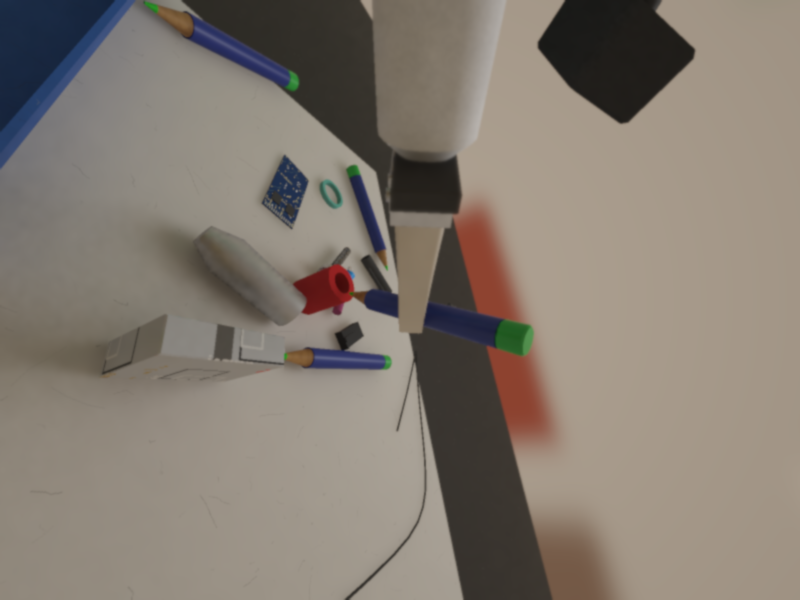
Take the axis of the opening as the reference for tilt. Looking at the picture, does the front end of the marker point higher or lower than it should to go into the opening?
higher
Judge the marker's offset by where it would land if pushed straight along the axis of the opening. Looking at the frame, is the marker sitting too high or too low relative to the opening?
Too low
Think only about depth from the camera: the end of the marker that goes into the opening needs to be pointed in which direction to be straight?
Toward the camera
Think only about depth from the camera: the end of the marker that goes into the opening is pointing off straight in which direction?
Away from the camera
